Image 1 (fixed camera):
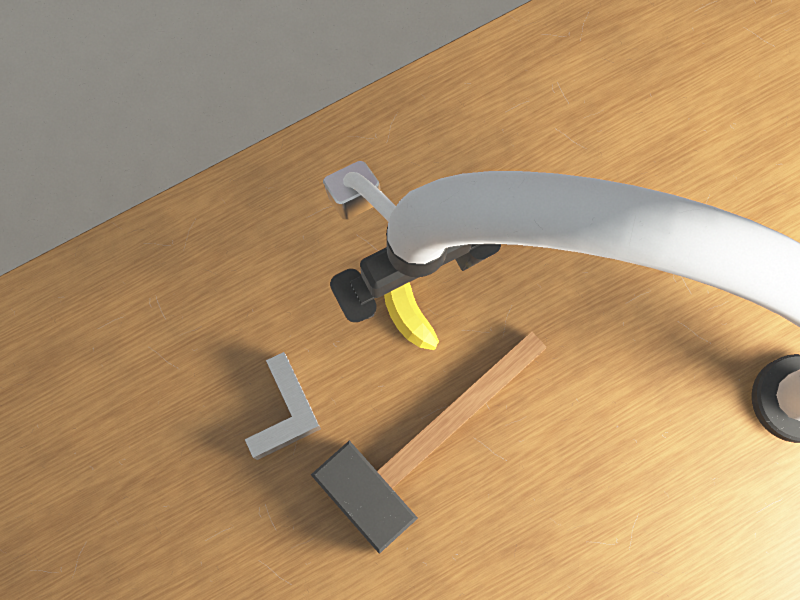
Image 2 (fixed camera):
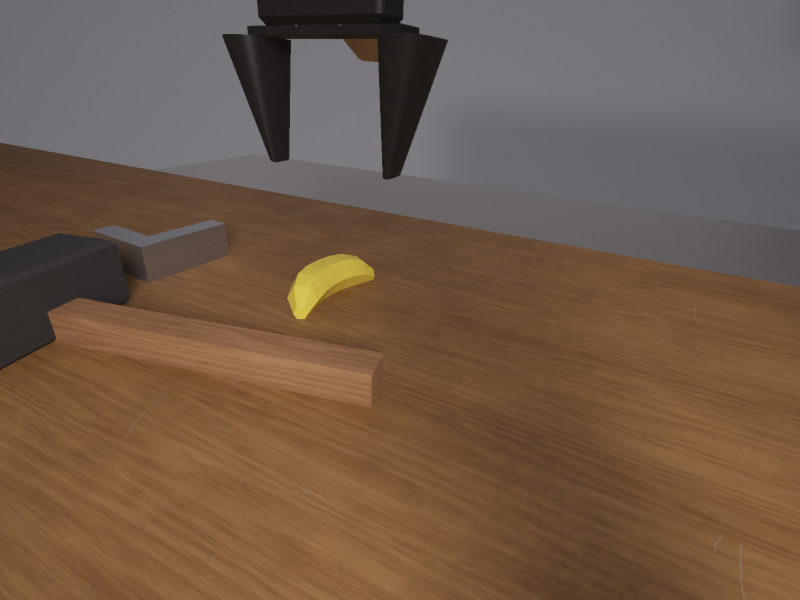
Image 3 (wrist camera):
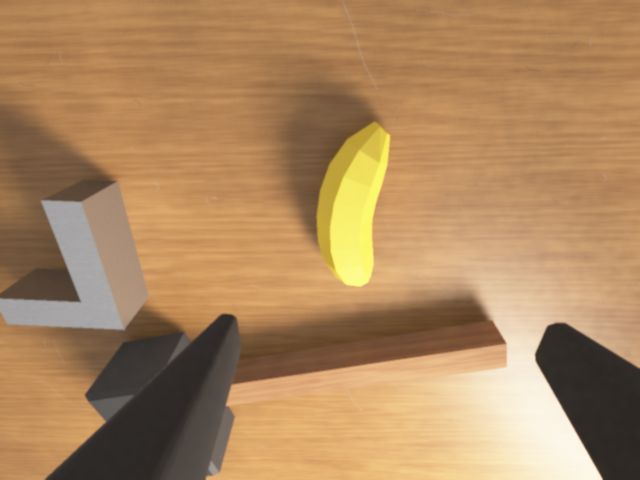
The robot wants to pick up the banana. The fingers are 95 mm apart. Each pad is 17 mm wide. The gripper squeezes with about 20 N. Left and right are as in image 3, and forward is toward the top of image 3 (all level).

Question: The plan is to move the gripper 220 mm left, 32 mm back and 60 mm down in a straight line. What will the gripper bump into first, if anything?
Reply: Nothing
